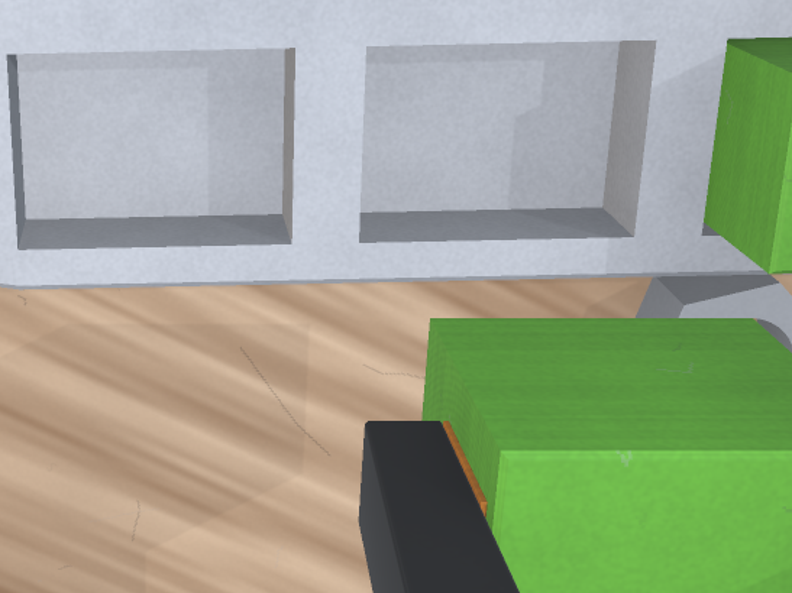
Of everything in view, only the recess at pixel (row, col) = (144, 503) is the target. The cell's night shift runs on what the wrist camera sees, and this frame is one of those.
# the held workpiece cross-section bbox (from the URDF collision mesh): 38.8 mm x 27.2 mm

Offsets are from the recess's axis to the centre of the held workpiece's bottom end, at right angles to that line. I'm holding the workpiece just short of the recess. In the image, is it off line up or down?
down
